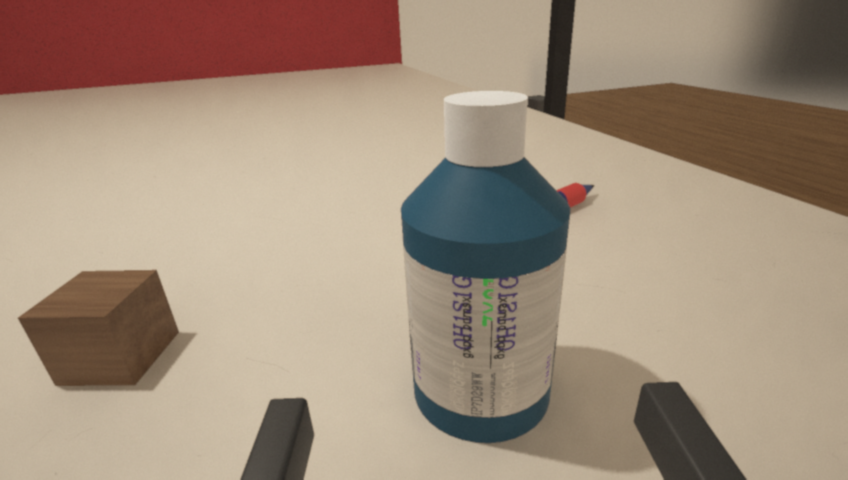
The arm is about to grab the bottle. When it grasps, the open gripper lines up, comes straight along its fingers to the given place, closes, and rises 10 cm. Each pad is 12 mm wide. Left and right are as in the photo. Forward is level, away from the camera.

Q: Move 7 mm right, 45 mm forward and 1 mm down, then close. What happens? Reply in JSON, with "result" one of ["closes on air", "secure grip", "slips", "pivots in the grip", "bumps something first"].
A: {"result": "slips"}
